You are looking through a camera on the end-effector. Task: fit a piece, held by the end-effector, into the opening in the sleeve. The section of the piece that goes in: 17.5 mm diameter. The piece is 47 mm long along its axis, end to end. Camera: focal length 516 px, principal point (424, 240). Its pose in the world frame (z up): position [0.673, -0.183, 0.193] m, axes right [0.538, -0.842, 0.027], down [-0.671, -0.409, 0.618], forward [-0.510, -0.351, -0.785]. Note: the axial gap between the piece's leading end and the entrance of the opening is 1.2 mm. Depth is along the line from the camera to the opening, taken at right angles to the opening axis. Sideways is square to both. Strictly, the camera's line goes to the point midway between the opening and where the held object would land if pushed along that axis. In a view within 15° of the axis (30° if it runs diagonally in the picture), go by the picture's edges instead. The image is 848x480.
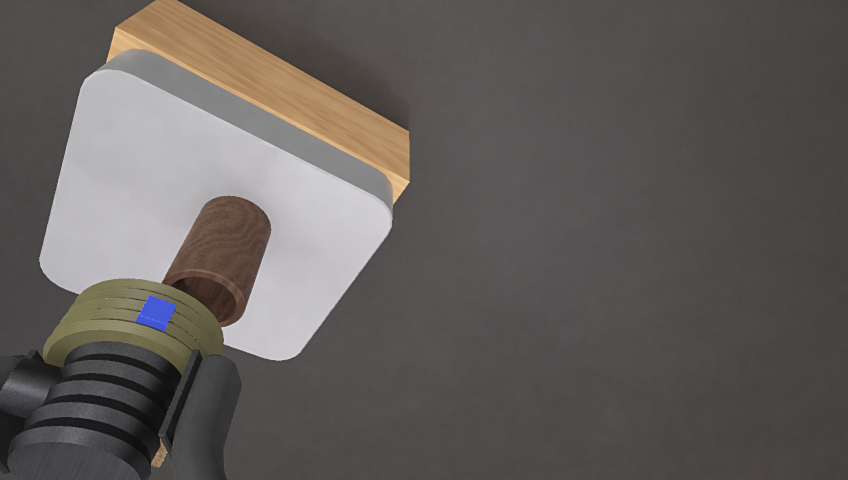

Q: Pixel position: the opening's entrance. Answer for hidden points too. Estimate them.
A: (202, 301)

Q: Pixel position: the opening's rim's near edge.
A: (213, 280)

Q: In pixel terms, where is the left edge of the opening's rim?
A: (168, 288)

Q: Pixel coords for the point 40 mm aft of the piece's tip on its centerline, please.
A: (94, 439)

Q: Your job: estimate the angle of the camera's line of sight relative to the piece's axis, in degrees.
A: 50°

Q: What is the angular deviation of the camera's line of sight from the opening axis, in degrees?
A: 49°

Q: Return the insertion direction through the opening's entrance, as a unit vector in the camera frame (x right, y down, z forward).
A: [-0.03, -0.62, 0.79]

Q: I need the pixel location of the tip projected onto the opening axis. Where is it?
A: (201, 304)

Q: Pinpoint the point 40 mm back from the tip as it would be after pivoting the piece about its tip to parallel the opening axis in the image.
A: (94, 439)

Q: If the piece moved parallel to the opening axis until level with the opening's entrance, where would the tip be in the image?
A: (166, 299)

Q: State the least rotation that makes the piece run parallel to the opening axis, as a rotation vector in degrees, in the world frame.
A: [0, 0, 0]

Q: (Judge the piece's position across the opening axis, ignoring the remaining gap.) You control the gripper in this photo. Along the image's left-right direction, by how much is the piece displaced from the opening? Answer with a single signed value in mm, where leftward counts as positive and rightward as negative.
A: +8.5 mm

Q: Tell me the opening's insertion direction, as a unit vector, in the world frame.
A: [0.00, 0.00, -1.00]

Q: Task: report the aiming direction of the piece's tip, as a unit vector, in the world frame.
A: [0.00, 0.00, -1.00]

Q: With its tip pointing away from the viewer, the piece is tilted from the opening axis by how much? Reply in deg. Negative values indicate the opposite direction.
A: 0

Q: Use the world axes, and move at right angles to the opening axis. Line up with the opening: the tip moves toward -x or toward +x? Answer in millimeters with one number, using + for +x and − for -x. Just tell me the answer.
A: +4.3

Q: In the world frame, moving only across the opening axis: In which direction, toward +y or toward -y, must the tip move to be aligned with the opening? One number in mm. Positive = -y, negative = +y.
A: +8.4
